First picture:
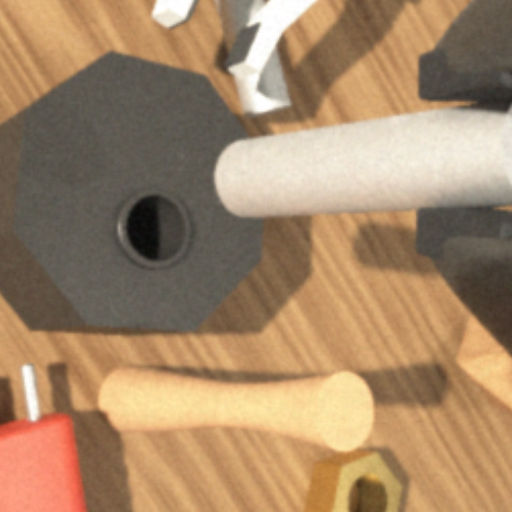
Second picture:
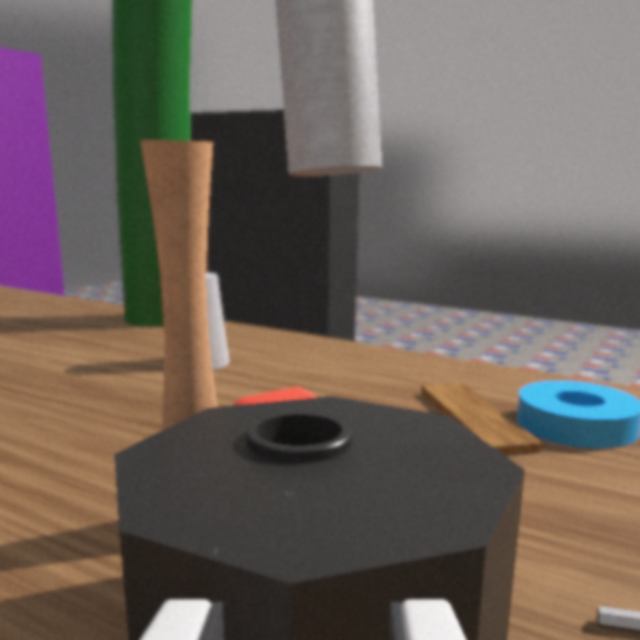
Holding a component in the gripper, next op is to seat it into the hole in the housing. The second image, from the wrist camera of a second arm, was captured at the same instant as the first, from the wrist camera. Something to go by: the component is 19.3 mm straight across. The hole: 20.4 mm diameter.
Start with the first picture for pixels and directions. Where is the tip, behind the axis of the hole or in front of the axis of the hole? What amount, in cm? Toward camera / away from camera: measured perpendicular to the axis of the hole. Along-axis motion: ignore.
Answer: In front, 0.48 cm

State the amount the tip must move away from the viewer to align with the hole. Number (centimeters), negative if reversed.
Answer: 0.48

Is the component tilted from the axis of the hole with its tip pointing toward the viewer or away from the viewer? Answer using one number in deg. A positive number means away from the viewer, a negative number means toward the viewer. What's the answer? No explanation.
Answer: -1

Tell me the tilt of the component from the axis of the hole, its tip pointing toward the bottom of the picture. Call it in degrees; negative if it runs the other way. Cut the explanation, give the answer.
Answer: -7

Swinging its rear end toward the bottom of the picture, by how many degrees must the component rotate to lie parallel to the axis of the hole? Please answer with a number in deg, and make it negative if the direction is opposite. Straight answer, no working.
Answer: -7
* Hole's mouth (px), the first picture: [156, 227]
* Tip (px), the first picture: [247, 178]
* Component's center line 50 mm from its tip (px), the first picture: [395, 163]
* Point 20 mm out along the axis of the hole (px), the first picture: [190, 219]
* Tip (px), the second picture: [335, 170]
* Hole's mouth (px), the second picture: [299, 429]
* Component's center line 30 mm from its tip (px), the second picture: [324, 15]
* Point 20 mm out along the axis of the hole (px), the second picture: [299, 347]
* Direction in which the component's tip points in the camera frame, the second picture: [0.07, 0.98, 0.21]
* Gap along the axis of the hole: 5.87 cm
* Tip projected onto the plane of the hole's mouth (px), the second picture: [331, 432]
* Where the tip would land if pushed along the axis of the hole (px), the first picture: [137, 212]

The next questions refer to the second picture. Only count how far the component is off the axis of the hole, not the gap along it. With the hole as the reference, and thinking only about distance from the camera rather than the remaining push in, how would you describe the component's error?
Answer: Closer to the camera than the target

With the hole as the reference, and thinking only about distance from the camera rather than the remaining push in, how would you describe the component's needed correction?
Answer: Further from the camera

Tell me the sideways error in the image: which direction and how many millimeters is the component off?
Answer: Right, 7.6 mm
